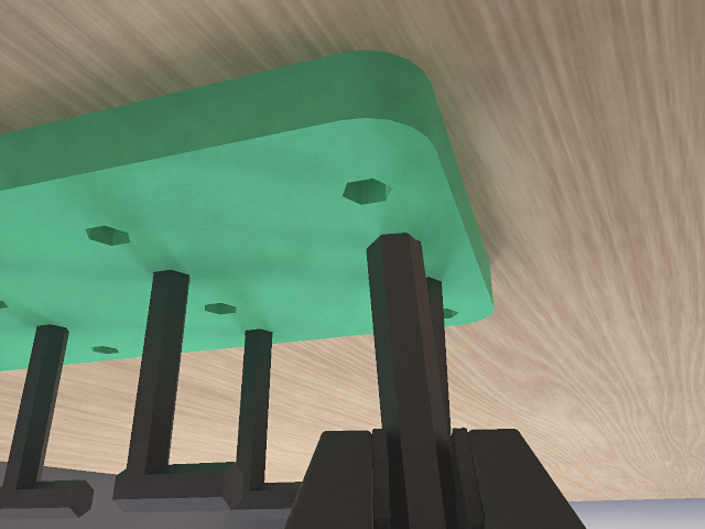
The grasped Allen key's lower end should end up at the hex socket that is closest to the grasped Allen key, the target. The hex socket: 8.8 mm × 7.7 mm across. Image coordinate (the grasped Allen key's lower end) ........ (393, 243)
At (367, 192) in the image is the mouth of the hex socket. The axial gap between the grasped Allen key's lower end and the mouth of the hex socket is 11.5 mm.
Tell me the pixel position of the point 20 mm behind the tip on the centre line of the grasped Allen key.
(407, 369)
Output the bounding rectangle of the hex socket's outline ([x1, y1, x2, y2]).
[342, 178, 391, 204]
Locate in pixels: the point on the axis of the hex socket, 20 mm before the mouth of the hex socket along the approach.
(368, 304)
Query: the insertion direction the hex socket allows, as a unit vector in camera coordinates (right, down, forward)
[0.00, -0.91, 0.41]
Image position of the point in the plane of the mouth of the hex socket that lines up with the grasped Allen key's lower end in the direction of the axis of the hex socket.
(391, 179)
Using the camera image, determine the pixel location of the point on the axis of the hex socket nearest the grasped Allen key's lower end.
(367, 254)
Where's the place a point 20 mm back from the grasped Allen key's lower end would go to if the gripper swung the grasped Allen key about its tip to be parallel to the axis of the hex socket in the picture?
(397, 372)
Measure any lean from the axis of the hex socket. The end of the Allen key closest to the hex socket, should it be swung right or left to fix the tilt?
It should be swung right.
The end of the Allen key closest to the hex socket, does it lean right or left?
It leans left.
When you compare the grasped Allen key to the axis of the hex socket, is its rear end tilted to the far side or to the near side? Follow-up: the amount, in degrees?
near side, 4°
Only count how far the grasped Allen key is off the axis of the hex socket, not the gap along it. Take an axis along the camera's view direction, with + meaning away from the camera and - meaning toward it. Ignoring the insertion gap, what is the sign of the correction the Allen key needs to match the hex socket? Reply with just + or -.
+
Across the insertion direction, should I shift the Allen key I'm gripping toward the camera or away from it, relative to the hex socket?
I should shift it away from the camera.
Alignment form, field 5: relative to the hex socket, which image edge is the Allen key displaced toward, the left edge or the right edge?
Right edge
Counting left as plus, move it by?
4.1 mm
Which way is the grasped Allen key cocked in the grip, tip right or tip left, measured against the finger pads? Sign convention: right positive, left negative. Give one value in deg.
-4
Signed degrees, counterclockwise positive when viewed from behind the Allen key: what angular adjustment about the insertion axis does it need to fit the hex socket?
+16
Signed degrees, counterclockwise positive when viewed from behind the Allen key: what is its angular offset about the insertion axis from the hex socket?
-16
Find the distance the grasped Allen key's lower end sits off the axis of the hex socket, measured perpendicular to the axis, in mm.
5.5 mm
